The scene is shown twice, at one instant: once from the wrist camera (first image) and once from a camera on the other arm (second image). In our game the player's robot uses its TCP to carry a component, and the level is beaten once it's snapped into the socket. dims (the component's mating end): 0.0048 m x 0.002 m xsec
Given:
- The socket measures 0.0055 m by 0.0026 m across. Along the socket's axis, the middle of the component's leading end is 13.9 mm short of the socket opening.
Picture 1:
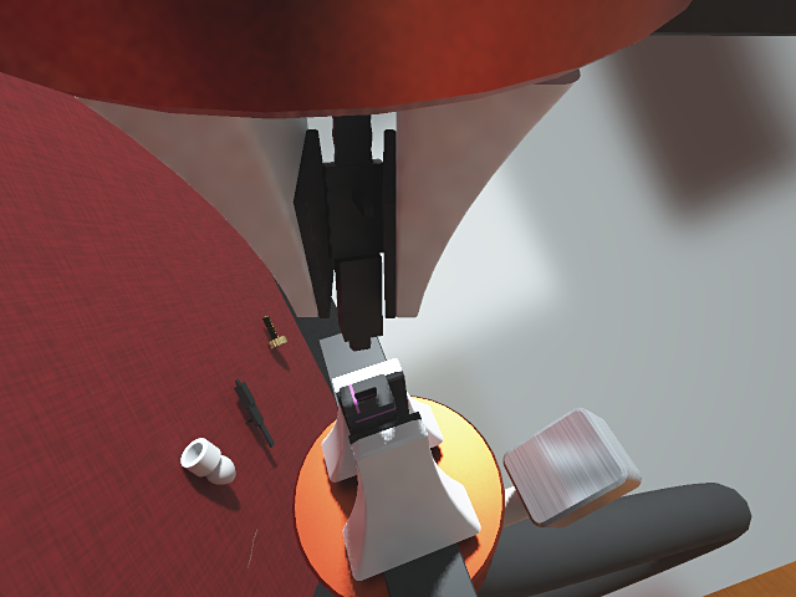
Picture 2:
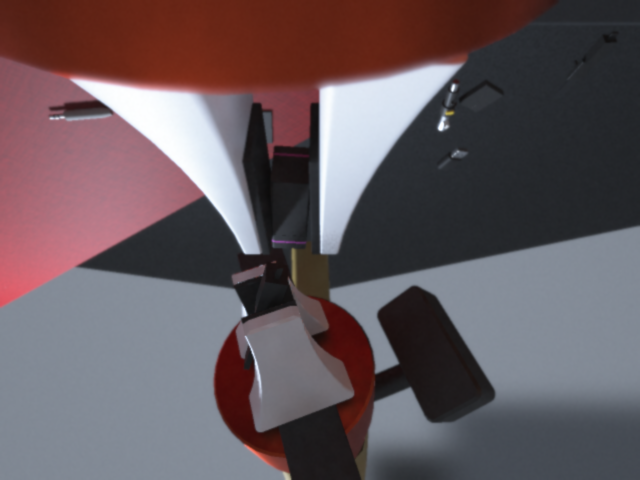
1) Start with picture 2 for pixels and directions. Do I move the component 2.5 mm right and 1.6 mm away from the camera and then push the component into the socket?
No. Swing the component's tail end 13° right and 10° away from the camera, pivoting on its tip. Then make that move, and push it straight in.
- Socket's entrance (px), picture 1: (366, 394)
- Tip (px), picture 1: (361, 347)
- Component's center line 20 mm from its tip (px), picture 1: (357, 265)
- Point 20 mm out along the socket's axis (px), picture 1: (351, 340)
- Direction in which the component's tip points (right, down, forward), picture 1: [-0.01, 0.86, 0.50]
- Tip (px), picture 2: (280, 263)
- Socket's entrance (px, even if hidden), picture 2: (290, 230)
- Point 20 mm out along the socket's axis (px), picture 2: (288, 269)
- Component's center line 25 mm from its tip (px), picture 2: (264, 311)
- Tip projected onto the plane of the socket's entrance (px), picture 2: (280, 235)
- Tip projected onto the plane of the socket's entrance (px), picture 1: (370, 384)
